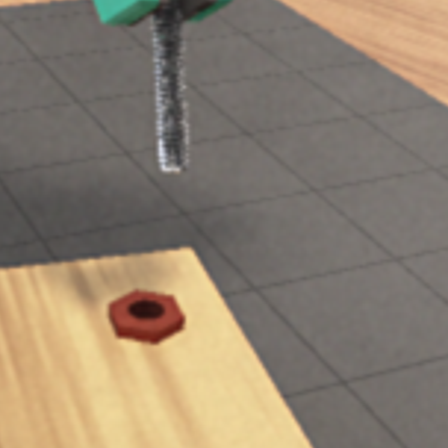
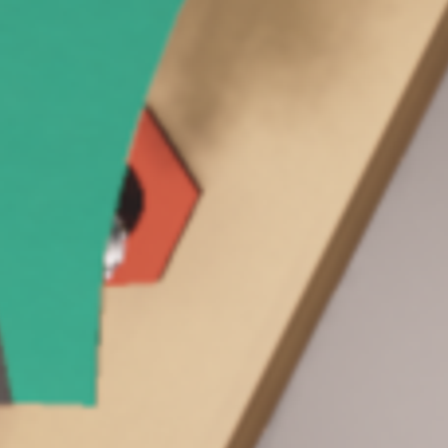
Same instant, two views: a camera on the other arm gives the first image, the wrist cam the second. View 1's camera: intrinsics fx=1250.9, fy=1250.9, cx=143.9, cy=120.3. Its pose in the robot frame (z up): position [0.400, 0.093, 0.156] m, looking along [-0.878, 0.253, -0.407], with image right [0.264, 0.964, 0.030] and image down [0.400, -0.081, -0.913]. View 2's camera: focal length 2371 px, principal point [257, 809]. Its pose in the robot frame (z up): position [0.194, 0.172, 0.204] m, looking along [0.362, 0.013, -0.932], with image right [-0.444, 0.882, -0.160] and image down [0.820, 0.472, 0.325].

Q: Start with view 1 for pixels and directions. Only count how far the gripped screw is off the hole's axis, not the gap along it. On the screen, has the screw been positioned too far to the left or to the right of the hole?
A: It has been positioned too far to the right.

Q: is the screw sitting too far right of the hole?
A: yes

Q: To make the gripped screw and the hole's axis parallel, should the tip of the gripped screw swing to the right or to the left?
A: left

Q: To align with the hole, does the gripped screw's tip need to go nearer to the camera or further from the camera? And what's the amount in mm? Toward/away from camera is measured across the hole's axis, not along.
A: nearer, 3 mm

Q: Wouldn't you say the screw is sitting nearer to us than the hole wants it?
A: No
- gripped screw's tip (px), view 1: [174, 166]
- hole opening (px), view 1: [146, 309]
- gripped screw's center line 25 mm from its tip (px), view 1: [167, 23]
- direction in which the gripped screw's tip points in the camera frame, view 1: [0.06, 0.92, 0.38]
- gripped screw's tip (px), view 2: [86, 242]
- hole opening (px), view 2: [99, 198]
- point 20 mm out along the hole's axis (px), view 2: [27, 226]
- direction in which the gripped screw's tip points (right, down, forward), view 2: [0.21, -0.25, 0.95]
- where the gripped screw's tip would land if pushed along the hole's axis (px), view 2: [171, 203]
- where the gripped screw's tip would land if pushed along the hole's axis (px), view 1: [168, 300]

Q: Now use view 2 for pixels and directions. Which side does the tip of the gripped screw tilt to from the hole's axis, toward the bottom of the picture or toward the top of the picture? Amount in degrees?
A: Hard to tell from this view: somewhere between 4° up and 25° down. I'd look again from closer, or from another side.

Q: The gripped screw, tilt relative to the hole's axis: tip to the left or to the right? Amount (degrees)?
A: Hard to tell from this view: probably between 13° left and 16° right. A closer look or another angle would help.
